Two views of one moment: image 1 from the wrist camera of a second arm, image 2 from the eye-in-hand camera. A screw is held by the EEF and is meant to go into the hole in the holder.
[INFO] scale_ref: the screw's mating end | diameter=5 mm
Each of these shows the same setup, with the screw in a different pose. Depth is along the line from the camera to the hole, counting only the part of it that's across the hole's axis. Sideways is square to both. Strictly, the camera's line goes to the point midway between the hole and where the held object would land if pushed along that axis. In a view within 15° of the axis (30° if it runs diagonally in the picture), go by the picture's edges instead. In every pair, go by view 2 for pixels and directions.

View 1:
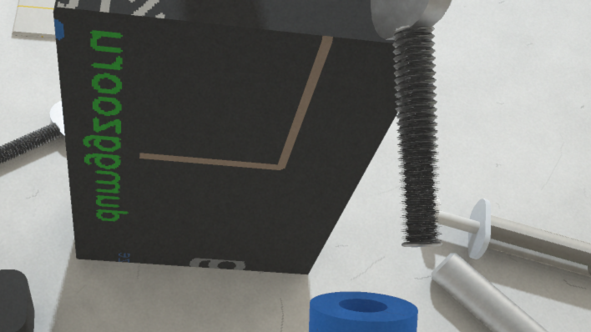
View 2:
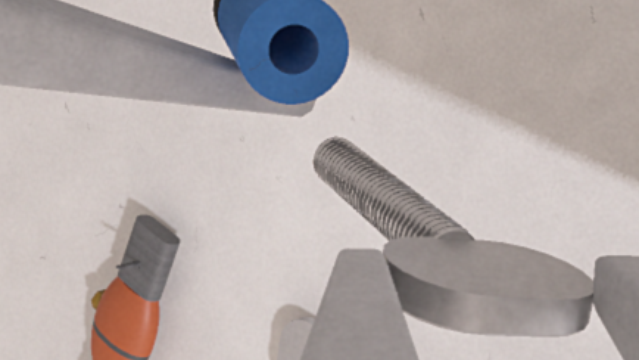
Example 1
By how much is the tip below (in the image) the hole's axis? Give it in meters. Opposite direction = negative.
0.0104
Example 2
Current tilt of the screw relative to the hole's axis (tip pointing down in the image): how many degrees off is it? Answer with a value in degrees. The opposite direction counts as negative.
0
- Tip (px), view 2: (334, 159)

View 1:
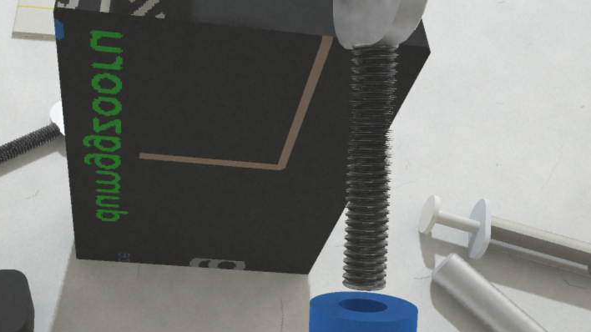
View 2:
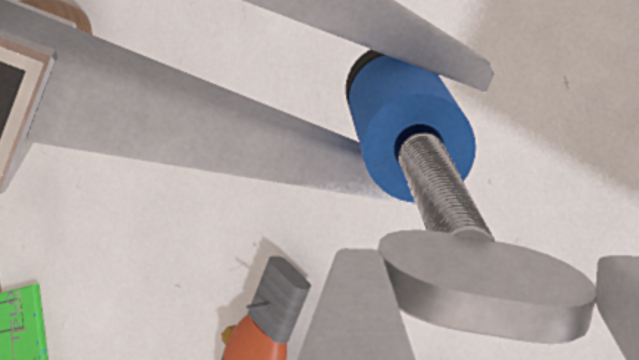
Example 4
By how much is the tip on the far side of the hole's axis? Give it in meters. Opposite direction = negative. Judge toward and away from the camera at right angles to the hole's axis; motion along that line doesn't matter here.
0.0000
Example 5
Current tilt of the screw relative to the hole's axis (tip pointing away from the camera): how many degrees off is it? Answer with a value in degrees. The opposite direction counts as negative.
0
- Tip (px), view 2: (422, 155)

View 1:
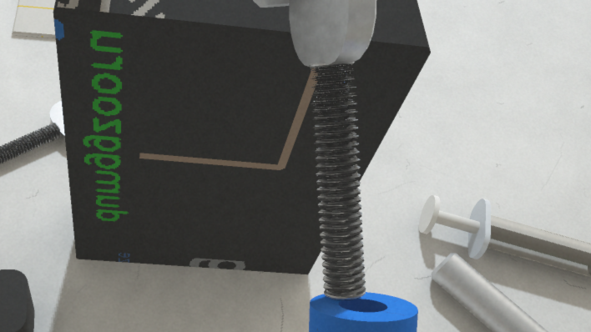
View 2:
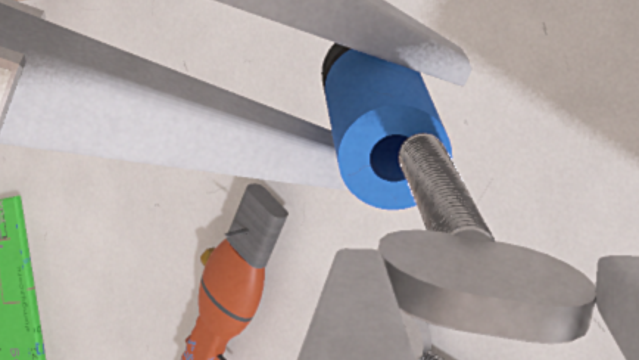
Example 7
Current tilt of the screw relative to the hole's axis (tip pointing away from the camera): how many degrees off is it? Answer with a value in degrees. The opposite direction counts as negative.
7
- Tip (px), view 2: (422, 155)

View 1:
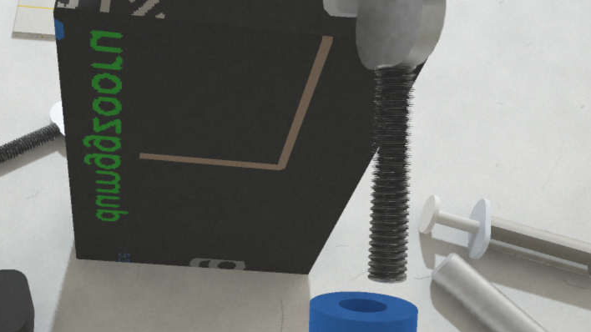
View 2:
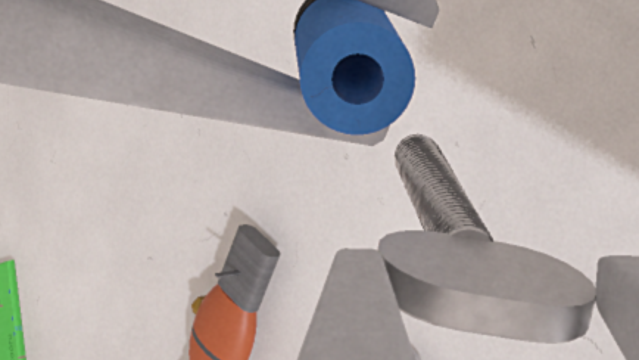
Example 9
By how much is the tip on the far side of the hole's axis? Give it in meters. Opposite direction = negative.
0.0097
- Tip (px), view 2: (417, 156)

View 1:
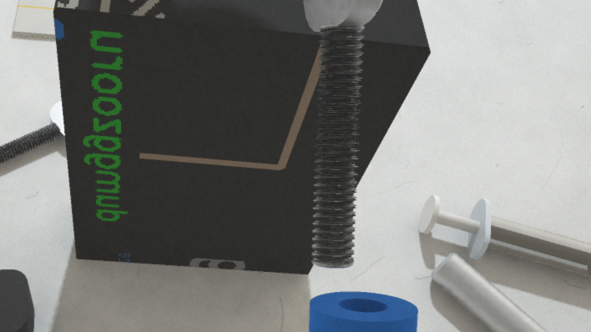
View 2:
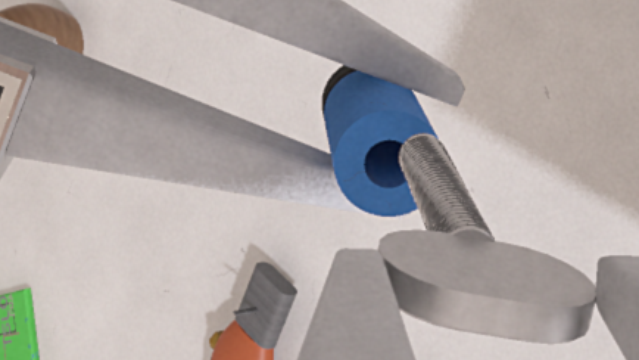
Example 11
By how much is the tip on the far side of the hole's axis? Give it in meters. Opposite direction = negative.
-0.0011
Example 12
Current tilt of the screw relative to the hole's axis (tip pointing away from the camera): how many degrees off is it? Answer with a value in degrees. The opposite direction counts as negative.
0
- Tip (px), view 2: (422, 155)

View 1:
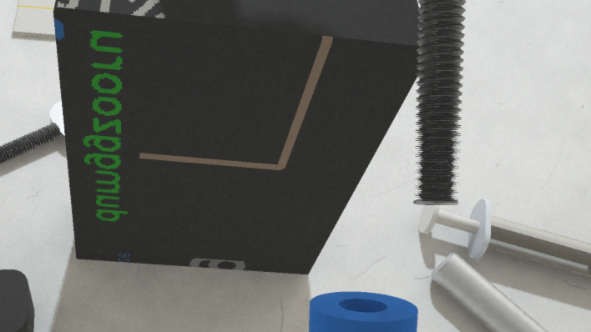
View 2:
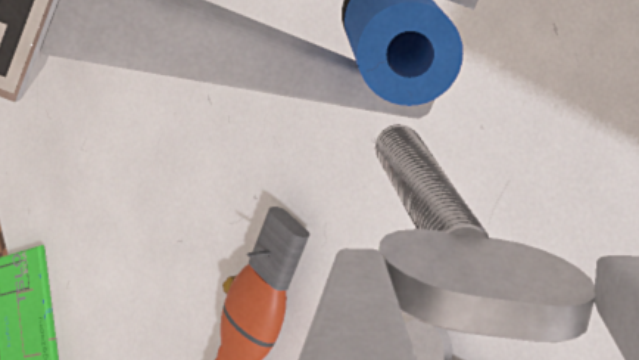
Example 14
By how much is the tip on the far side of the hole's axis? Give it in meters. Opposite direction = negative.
0.0052
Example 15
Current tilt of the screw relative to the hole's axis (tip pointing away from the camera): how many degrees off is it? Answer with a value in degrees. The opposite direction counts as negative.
-4
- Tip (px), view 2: (397, 146)
